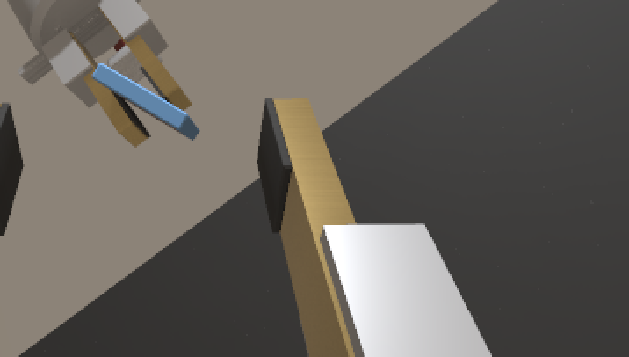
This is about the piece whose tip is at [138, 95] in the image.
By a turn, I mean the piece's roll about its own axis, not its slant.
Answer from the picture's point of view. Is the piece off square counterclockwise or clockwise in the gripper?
counterclockwise
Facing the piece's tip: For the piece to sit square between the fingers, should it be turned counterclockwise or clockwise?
clockwise
